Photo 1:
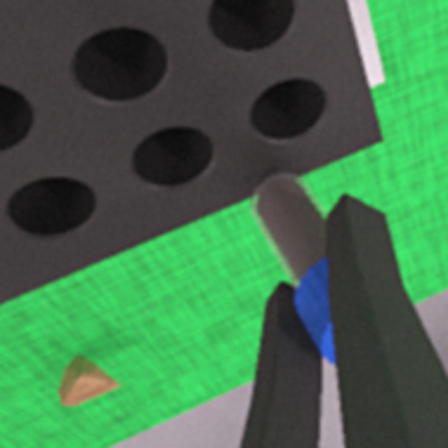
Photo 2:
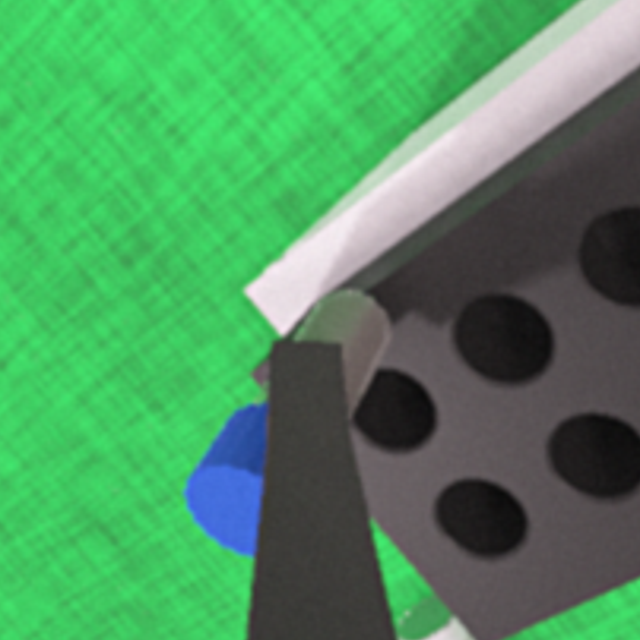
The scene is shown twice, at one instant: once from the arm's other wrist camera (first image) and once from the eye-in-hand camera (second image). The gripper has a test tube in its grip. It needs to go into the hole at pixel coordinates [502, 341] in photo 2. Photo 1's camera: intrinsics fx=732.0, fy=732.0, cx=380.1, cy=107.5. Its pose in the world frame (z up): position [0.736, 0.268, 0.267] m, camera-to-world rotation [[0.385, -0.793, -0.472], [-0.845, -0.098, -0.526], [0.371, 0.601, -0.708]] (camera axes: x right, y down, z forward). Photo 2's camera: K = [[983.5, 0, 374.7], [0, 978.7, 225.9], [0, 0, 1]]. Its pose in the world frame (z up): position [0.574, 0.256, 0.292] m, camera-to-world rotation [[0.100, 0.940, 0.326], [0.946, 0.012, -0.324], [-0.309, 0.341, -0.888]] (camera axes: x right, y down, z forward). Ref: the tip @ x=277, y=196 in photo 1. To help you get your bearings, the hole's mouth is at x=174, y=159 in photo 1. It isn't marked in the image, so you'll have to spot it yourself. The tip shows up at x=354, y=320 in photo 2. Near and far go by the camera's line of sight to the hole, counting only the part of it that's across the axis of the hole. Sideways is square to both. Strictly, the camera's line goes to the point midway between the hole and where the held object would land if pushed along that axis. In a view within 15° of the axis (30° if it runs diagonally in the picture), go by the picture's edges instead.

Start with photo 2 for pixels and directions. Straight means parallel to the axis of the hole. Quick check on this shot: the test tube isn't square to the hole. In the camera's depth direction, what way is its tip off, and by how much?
Toward the camera, 10°
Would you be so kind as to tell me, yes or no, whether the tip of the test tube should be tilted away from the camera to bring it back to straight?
Yes
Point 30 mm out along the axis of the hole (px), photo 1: x=204, y=274
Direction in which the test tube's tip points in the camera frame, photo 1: [-0.46, -0.45, 0.76]
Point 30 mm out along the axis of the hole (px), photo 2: x=457, y=443
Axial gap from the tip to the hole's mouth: 4.6 mm
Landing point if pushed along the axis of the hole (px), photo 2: x=363, y=308
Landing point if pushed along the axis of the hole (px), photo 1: x=271, y=181
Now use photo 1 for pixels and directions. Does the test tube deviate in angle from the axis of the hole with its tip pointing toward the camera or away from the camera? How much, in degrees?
Away, 8°
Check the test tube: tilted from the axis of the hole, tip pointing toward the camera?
No
